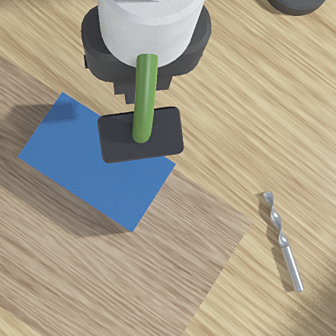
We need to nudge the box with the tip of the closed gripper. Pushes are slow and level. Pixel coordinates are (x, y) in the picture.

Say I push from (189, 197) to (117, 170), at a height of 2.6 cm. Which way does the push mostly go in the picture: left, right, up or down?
left

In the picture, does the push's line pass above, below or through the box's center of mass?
Through it

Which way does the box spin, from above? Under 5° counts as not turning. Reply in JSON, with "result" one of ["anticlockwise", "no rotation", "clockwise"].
{"result": "no rotation"}
